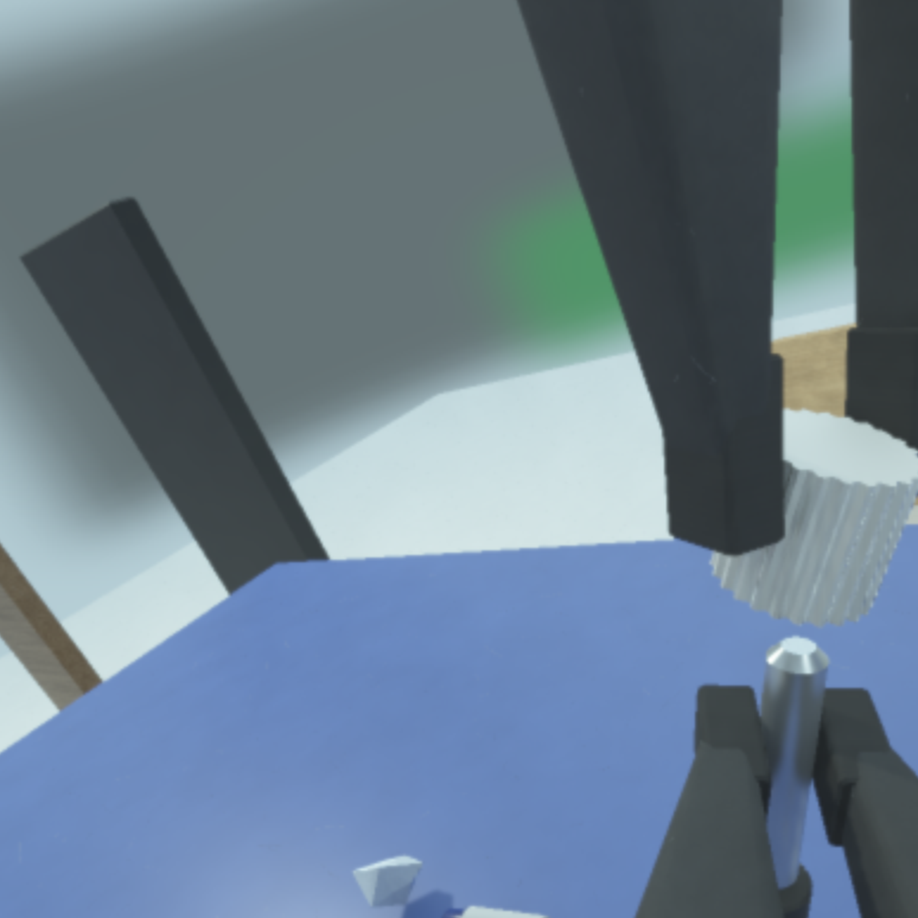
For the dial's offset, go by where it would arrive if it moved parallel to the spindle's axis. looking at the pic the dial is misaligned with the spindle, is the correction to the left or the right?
to the right
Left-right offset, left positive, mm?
2.1 mm
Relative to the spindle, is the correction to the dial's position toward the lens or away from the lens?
Toward the lens
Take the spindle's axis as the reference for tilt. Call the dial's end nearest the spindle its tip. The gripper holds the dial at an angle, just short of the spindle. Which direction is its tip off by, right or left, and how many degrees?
Left, 10.0 degrees
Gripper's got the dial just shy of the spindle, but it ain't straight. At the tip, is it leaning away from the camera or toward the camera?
Away
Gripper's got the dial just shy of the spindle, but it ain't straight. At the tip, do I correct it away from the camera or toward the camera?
Toward
